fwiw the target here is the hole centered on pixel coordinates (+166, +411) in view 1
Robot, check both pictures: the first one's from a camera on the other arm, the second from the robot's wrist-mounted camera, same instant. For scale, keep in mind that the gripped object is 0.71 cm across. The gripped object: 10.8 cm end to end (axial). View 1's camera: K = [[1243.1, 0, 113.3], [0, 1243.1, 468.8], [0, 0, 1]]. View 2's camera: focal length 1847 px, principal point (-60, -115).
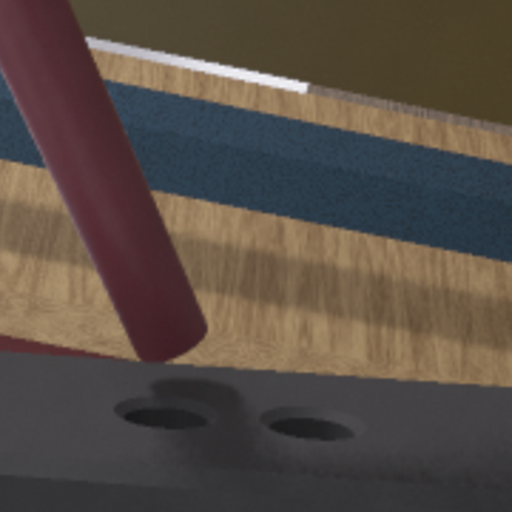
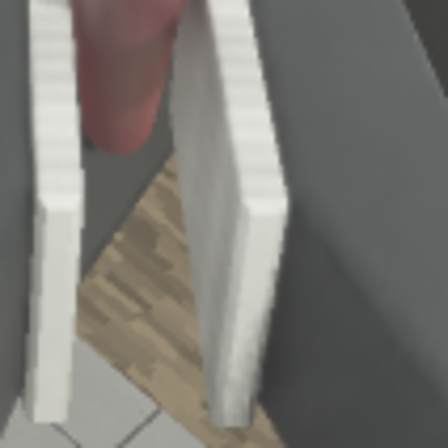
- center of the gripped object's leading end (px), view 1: (171, 338)
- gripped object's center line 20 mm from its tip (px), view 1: (84, 147)
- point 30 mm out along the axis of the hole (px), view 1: (188, 48)
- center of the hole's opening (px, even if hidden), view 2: (48, 66)
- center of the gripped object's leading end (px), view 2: (117, 119)
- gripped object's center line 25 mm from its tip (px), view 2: (119, 92)
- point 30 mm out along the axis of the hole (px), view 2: (53, 195)
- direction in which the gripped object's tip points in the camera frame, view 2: [0.09, 0.22, 0.97]
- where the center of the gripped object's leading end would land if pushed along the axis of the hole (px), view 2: (115, 102)
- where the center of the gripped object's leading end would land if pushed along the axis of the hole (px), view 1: (168, 384)

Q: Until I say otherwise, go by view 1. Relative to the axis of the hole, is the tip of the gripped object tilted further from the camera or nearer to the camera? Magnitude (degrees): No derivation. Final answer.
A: 18° further

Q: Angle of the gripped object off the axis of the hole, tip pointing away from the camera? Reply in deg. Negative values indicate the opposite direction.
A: 18

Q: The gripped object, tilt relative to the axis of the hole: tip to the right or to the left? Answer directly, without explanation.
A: right

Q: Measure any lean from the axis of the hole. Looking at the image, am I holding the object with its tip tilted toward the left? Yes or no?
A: No

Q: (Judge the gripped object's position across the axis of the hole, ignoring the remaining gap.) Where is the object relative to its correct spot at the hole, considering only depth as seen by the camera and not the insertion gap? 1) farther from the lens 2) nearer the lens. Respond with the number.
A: 1

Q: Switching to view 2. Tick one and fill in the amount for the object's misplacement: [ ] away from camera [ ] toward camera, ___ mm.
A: Away from camera, 4.7 mm

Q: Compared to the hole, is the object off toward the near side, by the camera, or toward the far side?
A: Toward the far side, 4.7 mm.

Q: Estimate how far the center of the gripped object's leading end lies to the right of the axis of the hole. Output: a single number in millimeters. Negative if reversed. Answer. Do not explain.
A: 6.7

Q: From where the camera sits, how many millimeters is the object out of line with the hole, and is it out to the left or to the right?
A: 6.7 mm, to the right
